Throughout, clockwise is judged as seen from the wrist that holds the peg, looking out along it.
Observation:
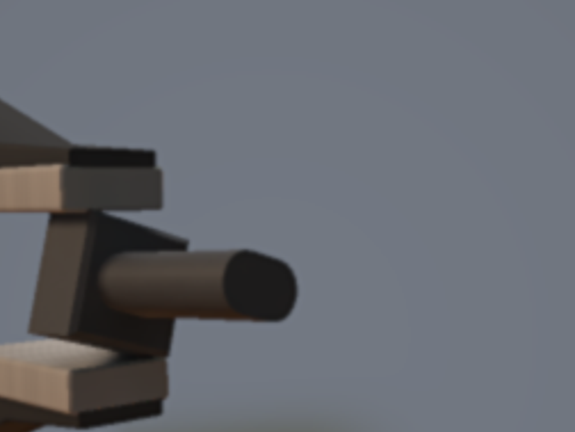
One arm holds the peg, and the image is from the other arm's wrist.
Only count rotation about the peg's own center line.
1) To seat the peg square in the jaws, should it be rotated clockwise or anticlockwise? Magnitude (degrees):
clockwise, 16°
